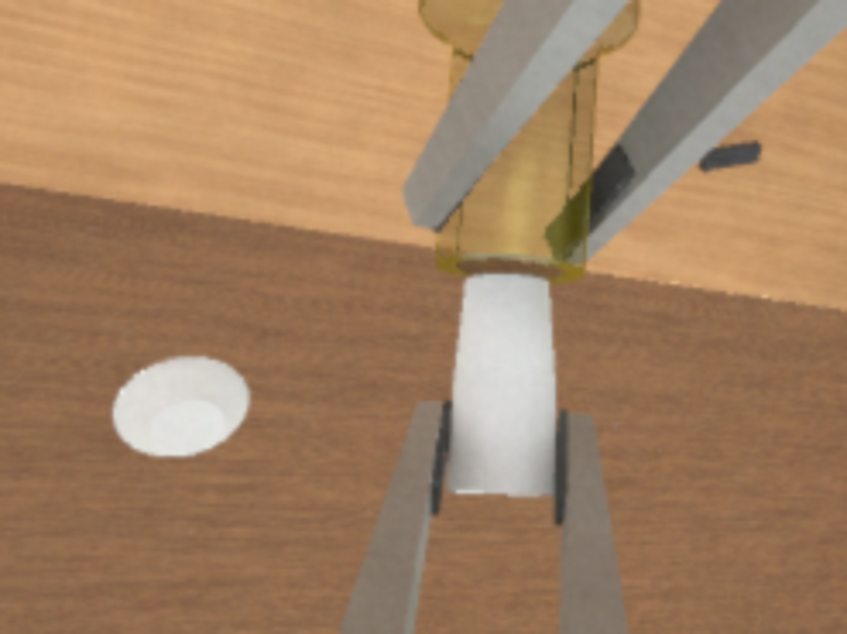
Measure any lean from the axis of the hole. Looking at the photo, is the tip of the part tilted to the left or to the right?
To the left.
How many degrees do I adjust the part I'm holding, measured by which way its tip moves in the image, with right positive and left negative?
2°
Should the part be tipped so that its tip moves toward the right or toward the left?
Its tip should move toward the right.
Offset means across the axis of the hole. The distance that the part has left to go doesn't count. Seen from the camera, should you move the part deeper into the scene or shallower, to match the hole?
Shallower
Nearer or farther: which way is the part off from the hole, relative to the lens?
Farther
